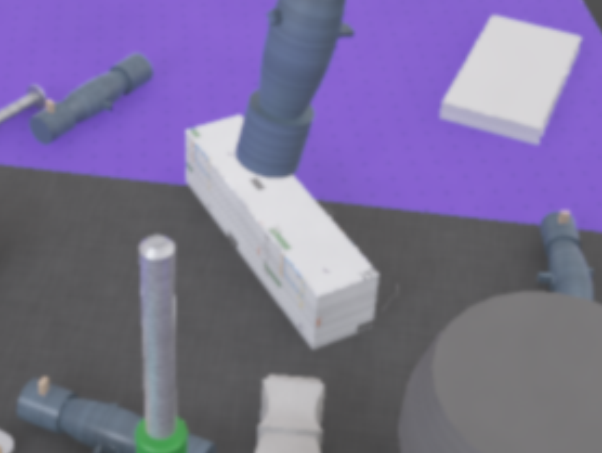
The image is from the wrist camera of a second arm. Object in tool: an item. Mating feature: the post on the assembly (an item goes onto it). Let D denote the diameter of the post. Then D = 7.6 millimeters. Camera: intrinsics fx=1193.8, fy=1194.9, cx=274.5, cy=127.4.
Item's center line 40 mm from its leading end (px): (310, 8)
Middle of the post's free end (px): (156, 242)
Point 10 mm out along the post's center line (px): (156, 207)
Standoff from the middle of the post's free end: 7.6 mm
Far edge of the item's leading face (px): (265, 140)
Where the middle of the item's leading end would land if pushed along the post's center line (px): (265, 185)
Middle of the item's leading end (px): (266, 159)
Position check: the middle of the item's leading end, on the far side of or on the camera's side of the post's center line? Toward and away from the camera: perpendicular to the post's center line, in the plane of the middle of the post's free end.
Far side
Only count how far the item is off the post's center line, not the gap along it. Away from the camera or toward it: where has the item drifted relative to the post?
Away from it
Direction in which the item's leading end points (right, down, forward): [-0.24, 0.81, 0.53]
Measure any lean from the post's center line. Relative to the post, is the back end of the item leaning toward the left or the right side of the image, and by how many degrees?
Toward the right side, 11 degrees
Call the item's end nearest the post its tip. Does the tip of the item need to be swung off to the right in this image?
Yes.
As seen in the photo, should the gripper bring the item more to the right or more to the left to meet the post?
It should bring it more to the left.
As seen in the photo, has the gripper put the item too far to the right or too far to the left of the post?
It has put it too far to the right.
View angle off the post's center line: 48°
